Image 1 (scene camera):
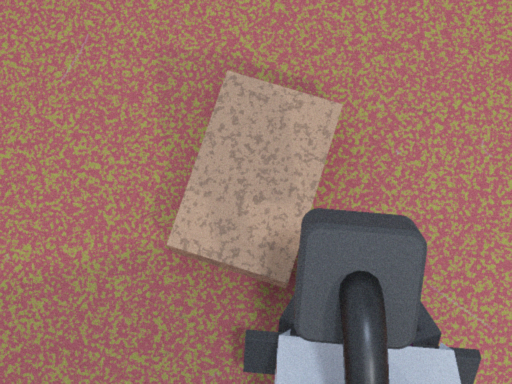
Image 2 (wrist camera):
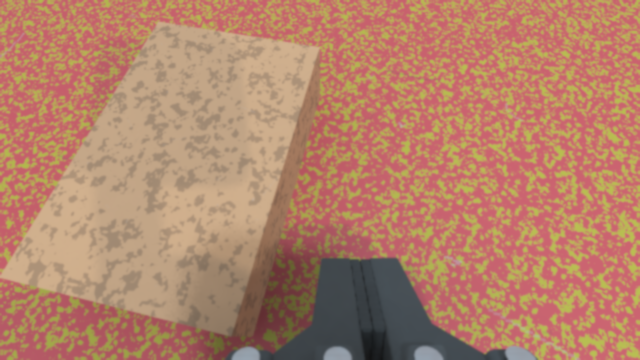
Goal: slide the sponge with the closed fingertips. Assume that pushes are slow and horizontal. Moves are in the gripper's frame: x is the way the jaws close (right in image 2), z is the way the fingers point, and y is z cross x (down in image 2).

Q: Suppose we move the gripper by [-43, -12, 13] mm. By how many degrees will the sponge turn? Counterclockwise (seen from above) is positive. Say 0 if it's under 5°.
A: -19
